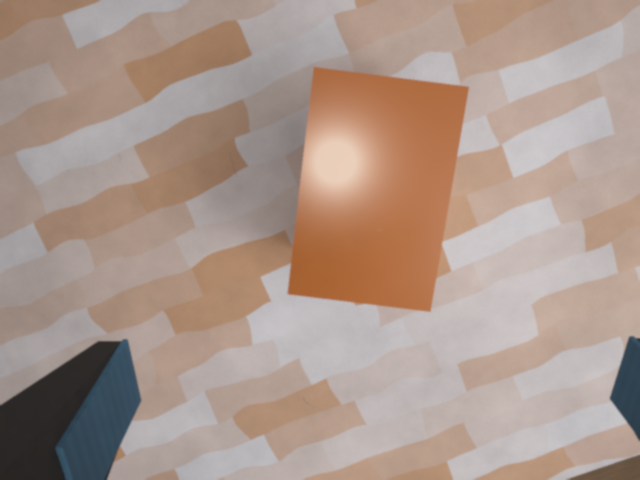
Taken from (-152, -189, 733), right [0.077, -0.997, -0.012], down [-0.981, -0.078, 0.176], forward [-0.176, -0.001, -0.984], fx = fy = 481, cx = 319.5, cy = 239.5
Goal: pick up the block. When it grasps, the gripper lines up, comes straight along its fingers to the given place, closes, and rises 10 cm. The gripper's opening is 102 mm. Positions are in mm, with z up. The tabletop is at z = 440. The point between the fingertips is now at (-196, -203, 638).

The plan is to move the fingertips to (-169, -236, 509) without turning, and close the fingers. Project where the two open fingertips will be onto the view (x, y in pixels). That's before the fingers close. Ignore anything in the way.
(315, 200) and (535, 198)

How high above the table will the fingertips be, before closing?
69 mm

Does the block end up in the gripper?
No
